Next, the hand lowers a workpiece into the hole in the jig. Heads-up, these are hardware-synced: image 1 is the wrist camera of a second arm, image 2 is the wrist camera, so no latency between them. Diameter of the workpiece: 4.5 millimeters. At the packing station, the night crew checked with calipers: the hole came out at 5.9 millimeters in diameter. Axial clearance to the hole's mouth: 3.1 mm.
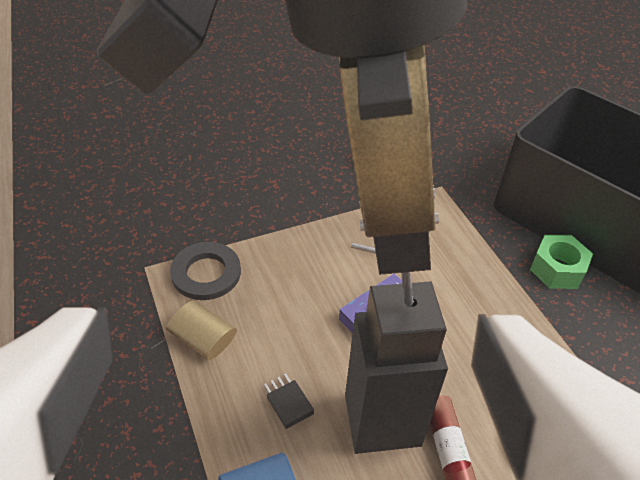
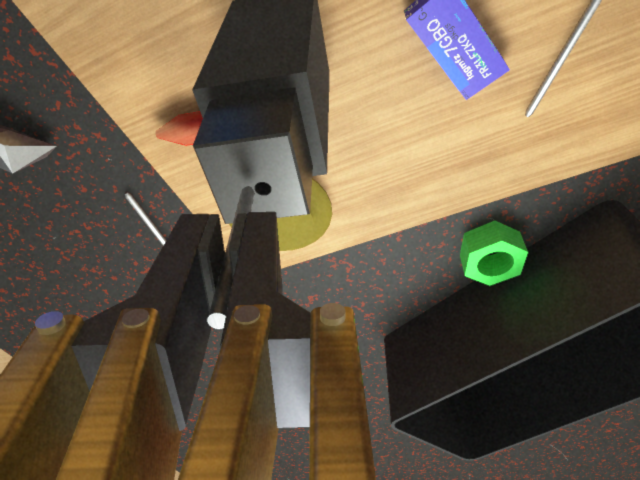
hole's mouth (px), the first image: (411, 302)
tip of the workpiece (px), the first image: (409, 305)
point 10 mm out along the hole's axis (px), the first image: (414, 290)
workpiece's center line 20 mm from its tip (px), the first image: (406, 279)
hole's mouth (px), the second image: (263, 188)
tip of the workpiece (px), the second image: (248, 189)
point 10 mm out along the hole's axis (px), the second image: (259, 207)
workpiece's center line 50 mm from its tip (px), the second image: (227, 279)
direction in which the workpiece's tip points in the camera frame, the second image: [-0.02, -0.54, 0.84]
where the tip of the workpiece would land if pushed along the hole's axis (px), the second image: (249, 184)
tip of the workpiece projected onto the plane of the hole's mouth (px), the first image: (408, 308)
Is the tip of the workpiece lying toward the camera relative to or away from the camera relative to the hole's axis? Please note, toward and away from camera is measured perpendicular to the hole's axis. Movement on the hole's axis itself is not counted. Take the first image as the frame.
toward
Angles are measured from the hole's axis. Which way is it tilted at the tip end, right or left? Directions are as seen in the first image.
right
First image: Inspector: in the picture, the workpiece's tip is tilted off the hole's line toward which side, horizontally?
Right
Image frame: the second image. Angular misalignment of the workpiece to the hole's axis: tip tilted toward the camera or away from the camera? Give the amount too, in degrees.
away, 12 deg
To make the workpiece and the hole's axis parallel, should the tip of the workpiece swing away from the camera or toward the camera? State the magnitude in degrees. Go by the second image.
toward, 12 deg
